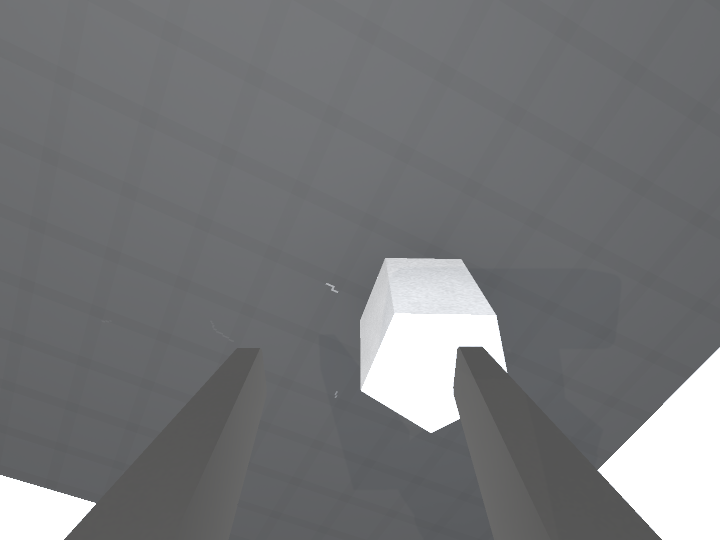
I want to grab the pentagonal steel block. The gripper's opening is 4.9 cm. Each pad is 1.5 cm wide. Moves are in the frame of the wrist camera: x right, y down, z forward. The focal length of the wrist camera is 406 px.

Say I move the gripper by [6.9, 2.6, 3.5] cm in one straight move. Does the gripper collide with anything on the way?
Yes.

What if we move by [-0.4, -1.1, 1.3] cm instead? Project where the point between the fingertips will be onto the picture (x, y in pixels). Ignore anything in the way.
[344, 320]

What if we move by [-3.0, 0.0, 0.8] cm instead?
[249, 362]

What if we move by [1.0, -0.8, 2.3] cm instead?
[393, 326]

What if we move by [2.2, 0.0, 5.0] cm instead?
[416, 336]
